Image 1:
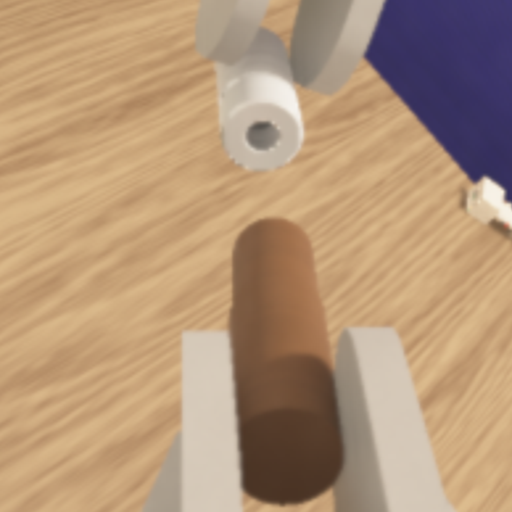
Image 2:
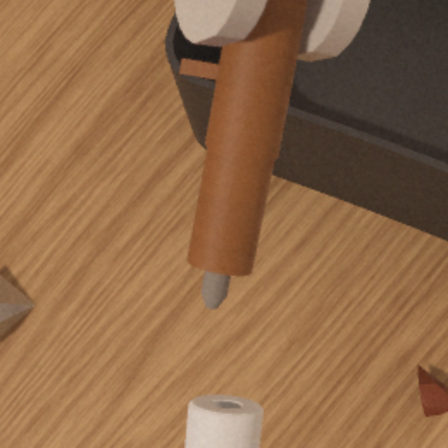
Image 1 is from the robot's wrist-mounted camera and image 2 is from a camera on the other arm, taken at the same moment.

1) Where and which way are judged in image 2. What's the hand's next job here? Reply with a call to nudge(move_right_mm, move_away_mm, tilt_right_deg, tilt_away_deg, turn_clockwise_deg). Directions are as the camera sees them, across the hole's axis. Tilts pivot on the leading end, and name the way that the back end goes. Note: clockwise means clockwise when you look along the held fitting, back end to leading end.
nudge(3.2, -5.4, -6, 7, 0)

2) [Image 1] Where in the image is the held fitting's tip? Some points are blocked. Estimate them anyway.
(271, 233)

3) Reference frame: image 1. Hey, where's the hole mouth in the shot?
(262, 136)

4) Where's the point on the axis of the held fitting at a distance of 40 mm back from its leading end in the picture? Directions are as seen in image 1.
(283, 420)

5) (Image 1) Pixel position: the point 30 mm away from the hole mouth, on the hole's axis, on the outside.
(281, 278)

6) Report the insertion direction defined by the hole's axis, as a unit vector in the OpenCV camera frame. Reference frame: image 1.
[0.02, -0.51, 0.86]

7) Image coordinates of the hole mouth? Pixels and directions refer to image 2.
(226, 403)

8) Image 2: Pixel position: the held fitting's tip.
(211, 307)

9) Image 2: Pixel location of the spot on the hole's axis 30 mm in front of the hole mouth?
(247, 171)

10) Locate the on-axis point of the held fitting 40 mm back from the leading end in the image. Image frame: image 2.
(267, 9)

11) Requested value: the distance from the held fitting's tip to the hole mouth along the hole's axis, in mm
11.6 mm

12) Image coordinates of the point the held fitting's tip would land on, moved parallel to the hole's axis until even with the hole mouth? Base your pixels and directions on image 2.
(204, 391)

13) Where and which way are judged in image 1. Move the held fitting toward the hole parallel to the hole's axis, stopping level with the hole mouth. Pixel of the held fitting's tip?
(264, 182)

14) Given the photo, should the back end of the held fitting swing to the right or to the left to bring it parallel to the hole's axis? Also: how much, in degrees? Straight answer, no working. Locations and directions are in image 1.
Right, 1 degree

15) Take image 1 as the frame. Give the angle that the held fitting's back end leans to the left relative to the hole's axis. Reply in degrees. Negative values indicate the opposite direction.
1
